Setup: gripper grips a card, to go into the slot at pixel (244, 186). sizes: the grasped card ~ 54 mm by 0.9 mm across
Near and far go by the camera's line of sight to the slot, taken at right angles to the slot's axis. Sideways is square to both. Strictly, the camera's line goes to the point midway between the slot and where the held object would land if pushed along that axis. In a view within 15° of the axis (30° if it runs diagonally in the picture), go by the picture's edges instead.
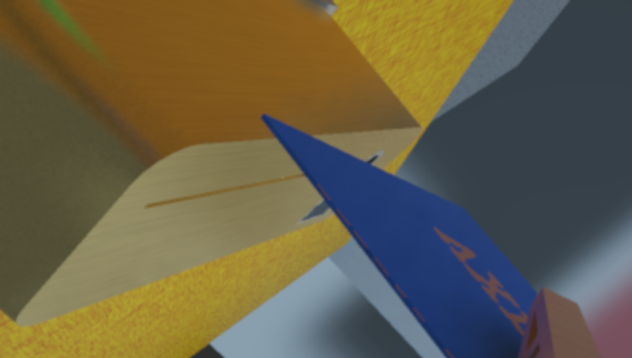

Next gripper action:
Tilt the card's tail end 4° to the right and 32° away from the viewer, pivoting on its leading end. Shift the card 22.6 mm to the left and 10.6 mm away from the viewer. Then push it straight in.
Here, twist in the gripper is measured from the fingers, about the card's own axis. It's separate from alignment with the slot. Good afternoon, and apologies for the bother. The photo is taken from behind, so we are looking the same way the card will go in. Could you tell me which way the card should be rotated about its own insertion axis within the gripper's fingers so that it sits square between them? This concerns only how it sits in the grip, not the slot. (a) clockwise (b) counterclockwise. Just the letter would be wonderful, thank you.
b
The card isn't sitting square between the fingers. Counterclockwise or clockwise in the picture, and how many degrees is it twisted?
Clockwise, 22°
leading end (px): (383, 172)
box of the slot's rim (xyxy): [148, 172, 309, 208]
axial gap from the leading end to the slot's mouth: 15.7 mm
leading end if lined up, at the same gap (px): (303, 248)
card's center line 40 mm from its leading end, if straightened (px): (513, 324)
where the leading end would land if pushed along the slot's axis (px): (324, 103)
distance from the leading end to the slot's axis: 25.0 mm
